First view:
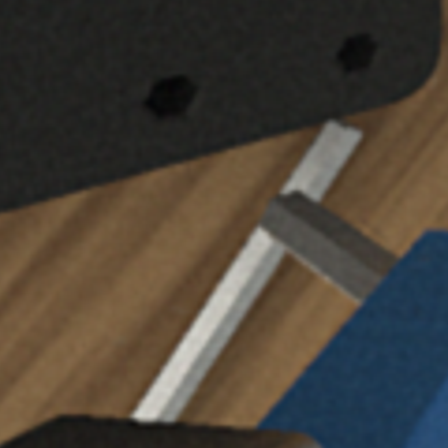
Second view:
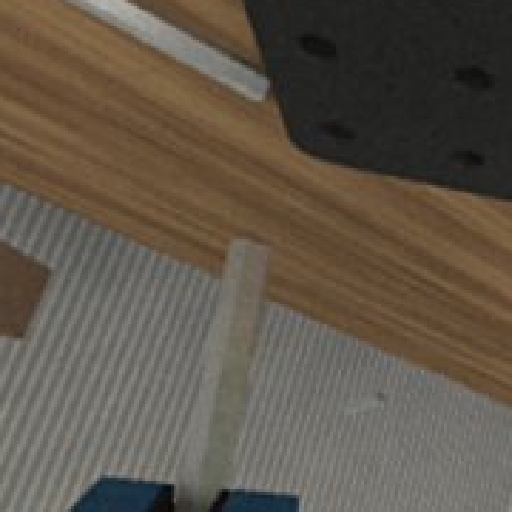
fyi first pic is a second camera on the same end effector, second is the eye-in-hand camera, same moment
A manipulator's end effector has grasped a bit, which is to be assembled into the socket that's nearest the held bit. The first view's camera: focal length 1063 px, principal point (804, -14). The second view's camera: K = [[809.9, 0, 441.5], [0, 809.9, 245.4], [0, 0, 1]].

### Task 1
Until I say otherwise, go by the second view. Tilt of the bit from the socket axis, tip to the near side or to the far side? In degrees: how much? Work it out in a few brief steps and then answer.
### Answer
If it were straight, the bit would be seen about 73° from end-on
It's seen about 73° from end-on
Its back end leans 73 - 73 = 0°
Answer: 0°
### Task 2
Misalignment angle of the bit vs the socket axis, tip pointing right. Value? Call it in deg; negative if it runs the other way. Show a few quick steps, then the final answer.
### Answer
Tip at (253, 243)
30 mm back along its center line: (213, 442)
If it were straight, that would be at (187, 437)
The difference has a component of 27.0 px right
At about 7.26 px/mm, that's 27.0 / 7.26 = 3.7 mm
Its back end leans asin(3.7 / 30) = 7° that way, so its tip points left
Answer: -7
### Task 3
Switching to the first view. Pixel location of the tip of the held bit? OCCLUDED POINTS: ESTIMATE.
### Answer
(284, 213)
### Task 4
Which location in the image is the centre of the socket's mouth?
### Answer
(173, 98)
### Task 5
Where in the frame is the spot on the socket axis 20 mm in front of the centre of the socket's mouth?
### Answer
(233, 158)
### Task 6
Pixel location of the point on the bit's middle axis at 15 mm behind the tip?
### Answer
(347, 258)
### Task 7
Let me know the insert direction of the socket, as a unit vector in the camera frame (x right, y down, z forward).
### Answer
[-0.74, -0.35, 0.57]
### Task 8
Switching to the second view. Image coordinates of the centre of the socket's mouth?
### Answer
(317, 49)
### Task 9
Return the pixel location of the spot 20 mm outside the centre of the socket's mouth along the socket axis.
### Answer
(282, 151)
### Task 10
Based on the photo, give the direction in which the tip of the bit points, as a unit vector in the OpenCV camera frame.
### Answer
[0.11, -0.94, 0.33]
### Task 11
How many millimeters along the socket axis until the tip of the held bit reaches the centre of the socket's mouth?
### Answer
36.6 mm
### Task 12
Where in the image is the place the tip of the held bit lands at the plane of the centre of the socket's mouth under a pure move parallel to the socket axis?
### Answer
(320, 48)
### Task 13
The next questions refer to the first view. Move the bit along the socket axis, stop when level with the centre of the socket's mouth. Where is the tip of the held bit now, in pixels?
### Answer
(168, 95)
